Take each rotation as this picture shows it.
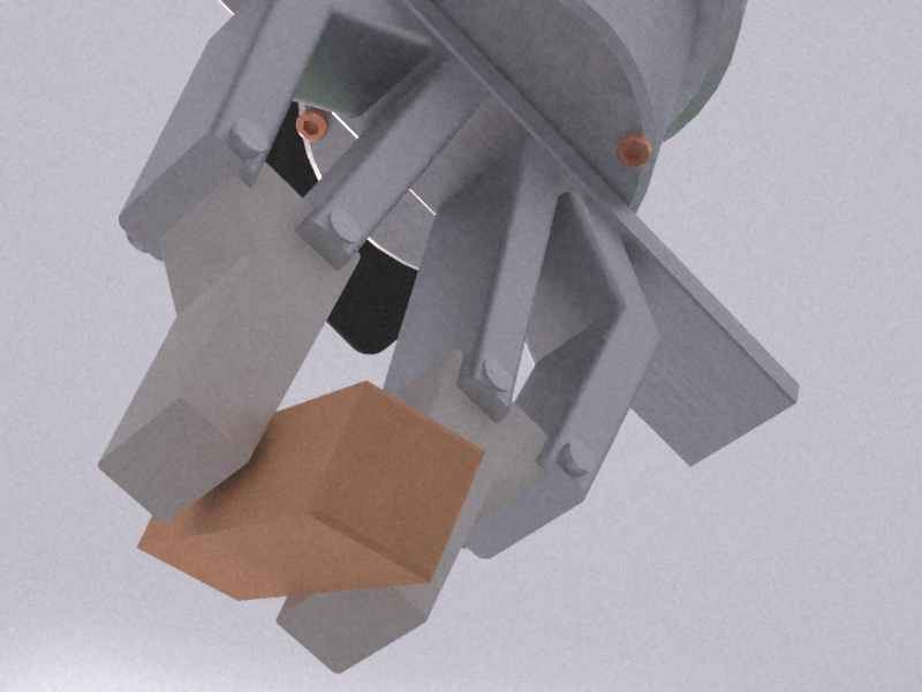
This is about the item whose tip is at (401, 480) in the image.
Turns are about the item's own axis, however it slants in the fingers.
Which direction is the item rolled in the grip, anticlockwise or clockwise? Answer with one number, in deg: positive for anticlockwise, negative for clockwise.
12.7
